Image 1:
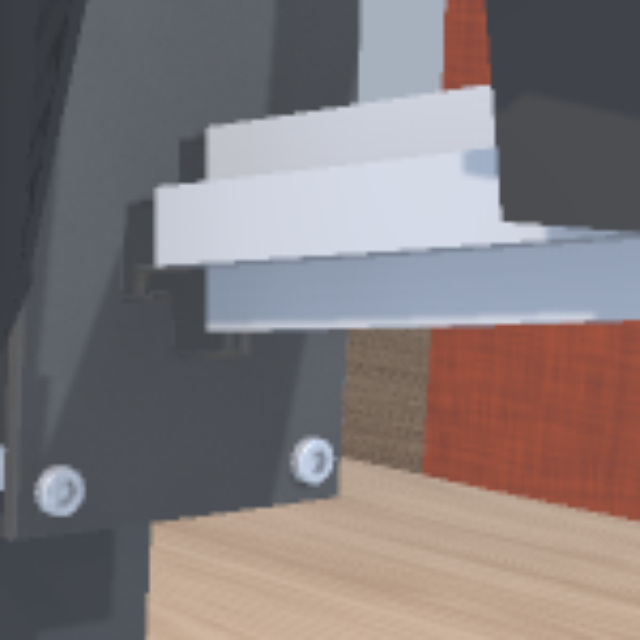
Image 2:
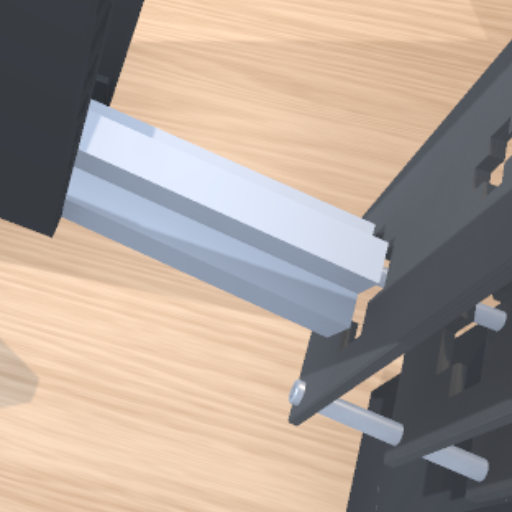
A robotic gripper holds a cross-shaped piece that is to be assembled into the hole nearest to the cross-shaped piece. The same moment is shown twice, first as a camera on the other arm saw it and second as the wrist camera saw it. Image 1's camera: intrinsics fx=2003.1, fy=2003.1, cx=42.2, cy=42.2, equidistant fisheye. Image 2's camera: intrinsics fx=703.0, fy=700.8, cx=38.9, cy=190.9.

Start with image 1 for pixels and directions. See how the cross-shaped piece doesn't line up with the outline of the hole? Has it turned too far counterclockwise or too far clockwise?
clockwise

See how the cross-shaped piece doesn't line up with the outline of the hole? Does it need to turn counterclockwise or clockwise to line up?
counterclockwise

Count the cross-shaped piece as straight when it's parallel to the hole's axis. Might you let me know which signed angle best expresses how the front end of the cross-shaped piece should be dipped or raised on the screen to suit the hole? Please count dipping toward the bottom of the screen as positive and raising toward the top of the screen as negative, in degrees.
-8.7°

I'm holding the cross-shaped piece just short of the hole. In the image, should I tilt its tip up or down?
Up

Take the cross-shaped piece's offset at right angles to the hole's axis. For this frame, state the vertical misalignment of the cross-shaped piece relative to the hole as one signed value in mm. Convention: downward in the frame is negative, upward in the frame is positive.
+2.6 mm

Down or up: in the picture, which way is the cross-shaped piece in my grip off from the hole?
up

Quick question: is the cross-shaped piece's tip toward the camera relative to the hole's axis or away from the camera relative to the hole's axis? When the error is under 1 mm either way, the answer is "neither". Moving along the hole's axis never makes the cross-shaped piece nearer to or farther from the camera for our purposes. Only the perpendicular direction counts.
neither
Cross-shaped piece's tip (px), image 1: (236,229)
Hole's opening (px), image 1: (214,249)
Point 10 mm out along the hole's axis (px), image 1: (267,258)
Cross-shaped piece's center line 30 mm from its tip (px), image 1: (416,214)
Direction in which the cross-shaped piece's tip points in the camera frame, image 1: [-0.55, 0.13, 0.83]
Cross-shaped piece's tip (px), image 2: (351,280)
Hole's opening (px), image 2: (362,288)
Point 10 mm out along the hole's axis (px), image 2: (313,269)
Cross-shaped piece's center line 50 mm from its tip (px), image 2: (123,178)
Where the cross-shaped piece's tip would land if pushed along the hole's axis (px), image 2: (366,286)
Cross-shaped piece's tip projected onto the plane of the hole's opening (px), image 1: (220,227)

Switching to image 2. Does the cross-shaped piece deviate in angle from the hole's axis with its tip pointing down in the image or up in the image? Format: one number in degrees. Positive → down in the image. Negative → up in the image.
3.3

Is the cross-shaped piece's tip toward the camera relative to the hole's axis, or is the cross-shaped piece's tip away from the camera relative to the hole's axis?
Toward

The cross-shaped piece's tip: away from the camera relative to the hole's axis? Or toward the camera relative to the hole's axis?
Toward
